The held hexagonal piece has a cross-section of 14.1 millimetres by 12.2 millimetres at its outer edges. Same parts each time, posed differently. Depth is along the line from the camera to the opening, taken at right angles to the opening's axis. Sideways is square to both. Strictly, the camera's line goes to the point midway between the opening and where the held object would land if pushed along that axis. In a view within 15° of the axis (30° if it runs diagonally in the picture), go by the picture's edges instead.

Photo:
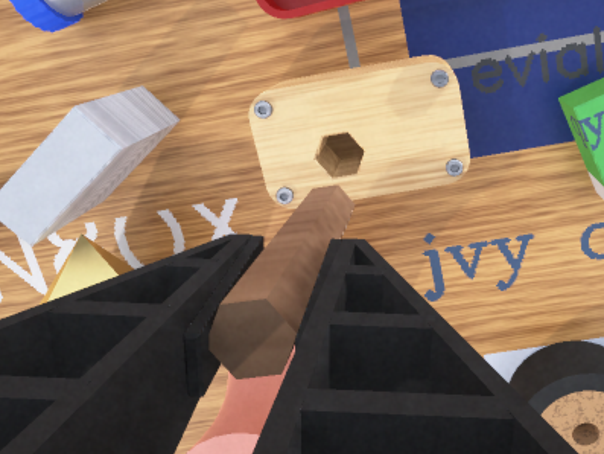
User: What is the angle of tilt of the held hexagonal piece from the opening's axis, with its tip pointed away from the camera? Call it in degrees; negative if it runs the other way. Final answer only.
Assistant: +4
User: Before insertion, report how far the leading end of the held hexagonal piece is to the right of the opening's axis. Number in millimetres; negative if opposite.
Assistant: +4
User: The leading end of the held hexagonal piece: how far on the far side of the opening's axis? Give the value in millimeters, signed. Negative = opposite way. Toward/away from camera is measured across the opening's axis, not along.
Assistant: +5
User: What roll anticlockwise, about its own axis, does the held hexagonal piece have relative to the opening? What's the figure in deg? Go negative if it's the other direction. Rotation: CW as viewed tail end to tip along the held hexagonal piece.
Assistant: -1
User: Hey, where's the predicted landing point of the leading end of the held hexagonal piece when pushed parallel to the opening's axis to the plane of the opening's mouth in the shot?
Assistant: (343, 174)

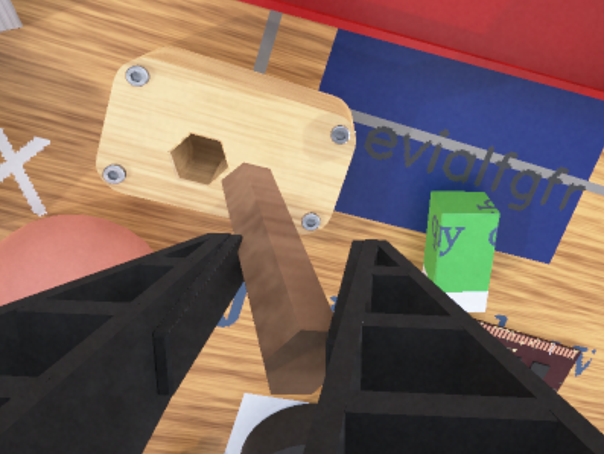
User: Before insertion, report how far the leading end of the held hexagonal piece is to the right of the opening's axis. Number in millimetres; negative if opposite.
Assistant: +14
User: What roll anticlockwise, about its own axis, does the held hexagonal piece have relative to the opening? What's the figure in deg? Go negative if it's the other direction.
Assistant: -5
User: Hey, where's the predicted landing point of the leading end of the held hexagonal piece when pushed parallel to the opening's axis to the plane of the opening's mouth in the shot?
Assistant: (256, 164)

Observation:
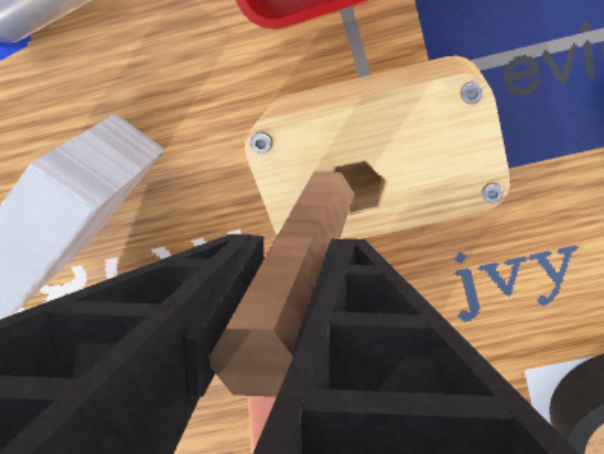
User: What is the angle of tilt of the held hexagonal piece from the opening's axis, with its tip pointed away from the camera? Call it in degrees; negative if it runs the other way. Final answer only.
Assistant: +2
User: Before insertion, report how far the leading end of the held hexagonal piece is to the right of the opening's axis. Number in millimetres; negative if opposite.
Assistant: -7
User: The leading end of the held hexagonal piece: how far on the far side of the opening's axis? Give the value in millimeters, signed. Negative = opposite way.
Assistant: +2
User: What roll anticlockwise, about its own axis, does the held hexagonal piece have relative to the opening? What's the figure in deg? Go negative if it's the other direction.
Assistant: -15
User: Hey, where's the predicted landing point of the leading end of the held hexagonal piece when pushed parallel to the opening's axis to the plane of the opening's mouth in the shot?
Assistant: (329, 189)

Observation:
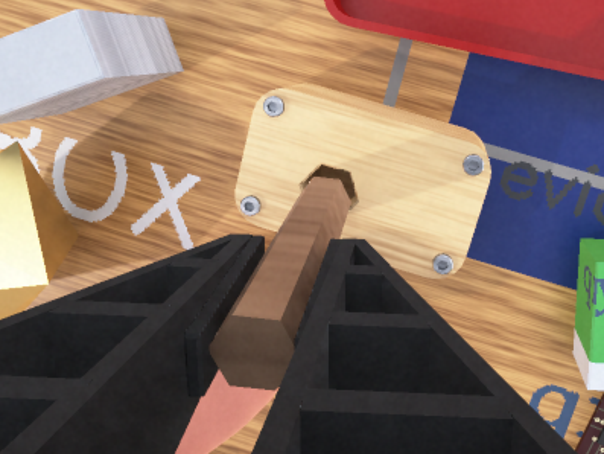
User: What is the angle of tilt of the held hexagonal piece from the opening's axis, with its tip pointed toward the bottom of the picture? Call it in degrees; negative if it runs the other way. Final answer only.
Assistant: -5
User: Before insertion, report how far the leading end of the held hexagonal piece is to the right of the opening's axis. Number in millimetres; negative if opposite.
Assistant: 0
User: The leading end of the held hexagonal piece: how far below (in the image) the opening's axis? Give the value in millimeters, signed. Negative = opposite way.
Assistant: +1
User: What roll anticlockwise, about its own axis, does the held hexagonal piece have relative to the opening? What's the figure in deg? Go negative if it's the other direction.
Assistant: +8
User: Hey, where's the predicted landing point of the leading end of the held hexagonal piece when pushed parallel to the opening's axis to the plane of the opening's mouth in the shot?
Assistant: (328, 195)

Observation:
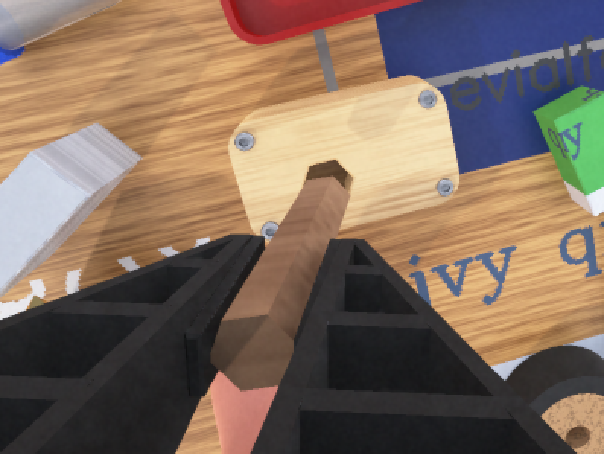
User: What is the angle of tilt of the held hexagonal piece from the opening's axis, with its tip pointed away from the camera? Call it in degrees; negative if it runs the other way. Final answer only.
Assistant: -2
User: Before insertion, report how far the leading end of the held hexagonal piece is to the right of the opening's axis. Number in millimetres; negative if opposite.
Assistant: -1
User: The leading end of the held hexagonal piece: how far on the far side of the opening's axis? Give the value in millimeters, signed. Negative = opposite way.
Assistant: -2
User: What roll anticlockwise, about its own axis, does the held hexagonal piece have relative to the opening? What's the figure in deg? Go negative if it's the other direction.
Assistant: -2
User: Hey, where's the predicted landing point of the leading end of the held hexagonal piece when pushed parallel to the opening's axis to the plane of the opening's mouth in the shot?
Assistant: (326, 177)

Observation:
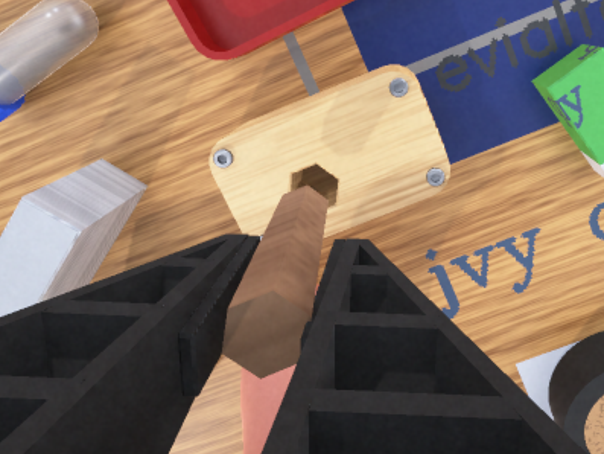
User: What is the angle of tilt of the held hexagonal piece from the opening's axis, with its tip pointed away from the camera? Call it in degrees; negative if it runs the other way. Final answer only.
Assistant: +7
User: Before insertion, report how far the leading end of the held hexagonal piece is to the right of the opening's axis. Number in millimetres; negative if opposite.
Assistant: 0
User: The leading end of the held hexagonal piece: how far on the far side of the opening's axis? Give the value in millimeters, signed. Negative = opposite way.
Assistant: 0
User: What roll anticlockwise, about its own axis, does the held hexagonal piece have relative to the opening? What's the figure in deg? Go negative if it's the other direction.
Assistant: -2
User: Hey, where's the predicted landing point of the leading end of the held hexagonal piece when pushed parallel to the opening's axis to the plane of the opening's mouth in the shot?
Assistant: (313, 190)

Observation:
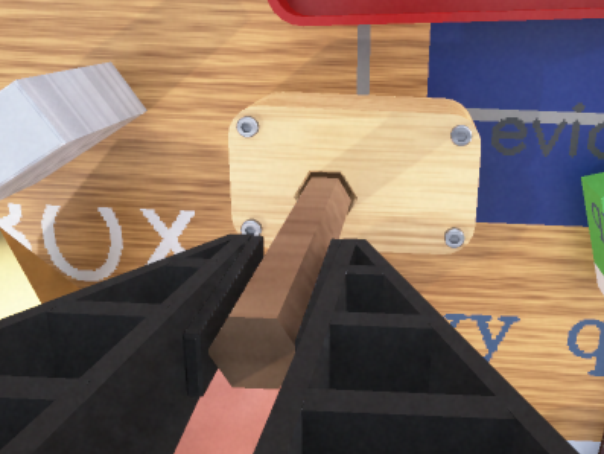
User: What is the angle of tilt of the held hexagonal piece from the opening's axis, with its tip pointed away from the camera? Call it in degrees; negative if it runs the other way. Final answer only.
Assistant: 0
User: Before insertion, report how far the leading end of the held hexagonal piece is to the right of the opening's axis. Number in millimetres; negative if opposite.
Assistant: 0
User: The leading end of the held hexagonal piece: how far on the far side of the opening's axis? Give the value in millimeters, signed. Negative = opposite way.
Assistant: 0
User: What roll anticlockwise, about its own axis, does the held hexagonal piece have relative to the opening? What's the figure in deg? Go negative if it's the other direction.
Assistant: 0
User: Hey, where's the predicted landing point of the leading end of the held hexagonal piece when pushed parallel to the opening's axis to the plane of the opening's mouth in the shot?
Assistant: (325, 197)

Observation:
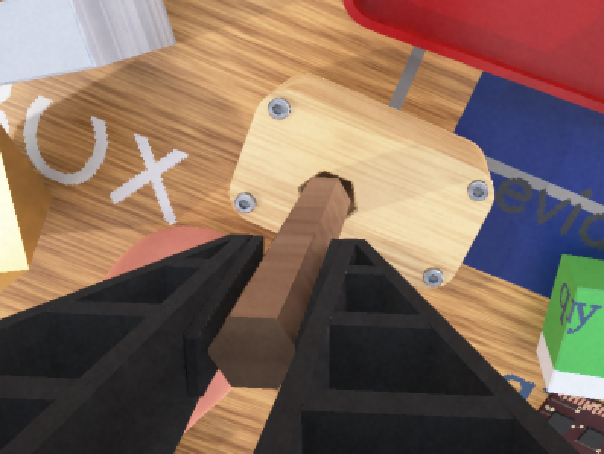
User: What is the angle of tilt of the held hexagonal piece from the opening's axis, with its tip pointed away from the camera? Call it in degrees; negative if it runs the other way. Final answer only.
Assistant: +4
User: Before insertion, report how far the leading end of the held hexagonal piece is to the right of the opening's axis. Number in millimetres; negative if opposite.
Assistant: -1
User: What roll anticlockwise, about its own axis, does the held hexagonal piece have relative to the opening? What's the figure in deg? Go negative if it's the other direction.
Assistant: +20
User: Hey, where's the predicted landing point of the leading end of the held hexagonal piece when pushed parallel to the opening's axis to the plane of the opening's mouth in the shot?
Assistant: (325, 198)
